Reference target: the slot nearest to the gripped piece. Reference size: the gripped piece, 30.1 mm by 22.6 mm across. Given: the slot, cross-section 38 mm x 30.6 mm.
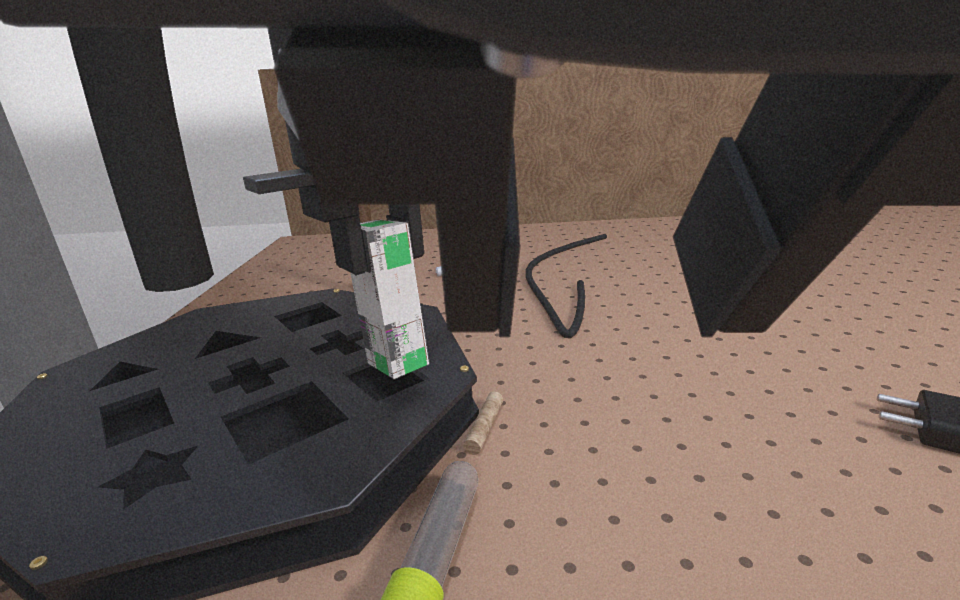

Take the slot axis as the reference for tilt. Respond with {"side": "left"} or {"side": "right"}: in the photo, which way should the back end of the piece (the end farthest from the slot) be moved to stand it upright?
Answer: {"side": "right"}
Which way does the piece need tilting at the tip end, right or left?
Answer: Left
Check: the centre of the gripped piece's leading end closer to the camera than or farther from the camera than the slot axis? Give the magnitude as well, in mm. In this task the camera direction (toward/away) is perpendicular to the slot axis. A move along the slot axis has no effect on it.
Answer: 7 mm closer
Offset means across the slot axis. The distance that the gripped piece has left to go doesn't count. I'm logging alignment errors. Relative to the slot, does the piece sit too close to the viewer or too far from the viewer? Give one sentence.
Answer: It sits too close to the viewer.
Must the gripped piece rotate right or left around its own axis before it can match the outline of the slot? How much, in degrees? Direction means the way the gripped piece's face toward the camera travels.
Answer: 1 degree left
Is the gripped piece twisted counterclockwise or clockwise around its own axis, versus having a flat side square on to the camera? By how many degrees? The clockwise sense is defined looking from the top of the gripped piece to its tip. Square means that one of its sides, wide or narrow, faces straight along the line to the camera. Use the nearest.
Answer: 26 degrees counterclockwise
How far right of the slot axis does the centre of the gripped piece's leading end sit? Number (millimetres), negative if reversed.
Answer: 8
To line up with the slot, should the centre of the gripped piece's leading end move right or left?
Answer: left
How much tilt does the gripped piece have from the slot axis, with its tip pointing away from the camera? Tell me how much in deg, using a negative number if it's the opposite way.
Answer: -5
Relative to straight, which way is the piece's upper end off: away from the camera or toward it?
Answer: Its upper end is off away from the camera.
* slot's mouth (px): [385, 375]
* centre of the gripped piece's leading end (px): [397, 363]
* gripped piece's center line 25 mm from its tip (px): [390, 322]
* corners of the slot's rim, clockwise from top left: [346, 372], [391, 355], [424, 378], [377, 399]
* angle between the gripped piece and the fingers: 5 degrees
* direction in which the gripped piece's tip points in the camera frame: [0.10, 0.94, 0.32]
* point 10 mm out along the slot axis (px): [382, 360]
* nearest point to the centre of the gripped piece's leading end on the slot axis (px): [382, 360]
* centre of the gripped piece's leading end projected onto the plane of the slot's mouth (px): [400, 378]
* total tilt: 5 degrees
